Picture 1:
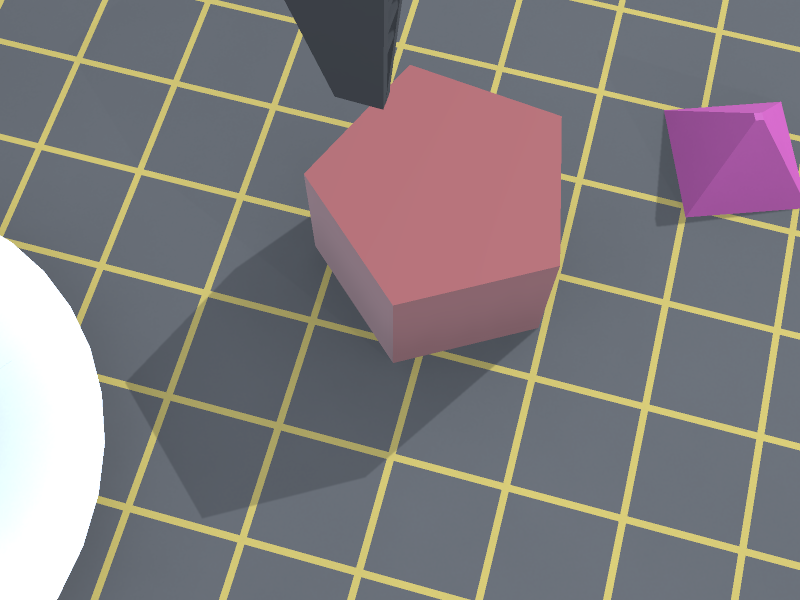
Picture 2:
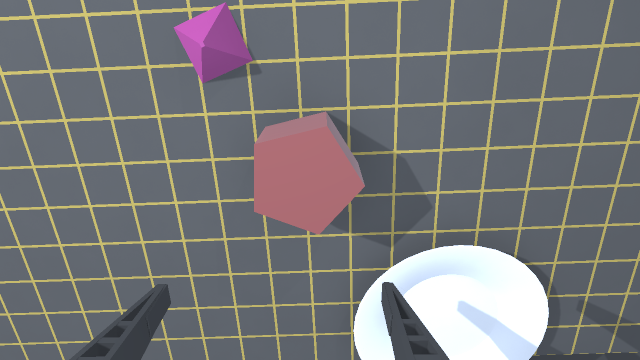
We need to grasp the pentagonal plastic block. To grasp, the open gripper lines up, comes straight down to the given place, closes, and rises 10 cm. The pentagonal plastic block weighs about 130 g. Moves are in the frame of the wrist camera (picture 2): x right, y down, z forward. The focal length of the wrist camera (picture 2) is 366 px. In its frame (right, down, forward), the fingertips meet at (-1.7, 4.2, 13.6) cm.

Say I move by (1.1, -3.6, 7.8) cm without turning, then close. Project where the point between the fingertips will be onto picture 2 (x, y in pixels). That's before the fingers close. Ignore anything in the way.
(311, 190)

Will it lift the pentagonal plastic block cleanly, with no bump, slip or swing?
No

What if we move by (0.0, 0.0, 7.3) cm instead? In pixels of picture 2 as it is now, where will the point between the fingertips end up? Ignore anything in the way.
(291, 253)

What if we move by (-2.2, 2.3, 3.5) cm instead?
(237, 318)

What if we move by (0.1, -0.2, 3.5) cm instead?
(286, 266)
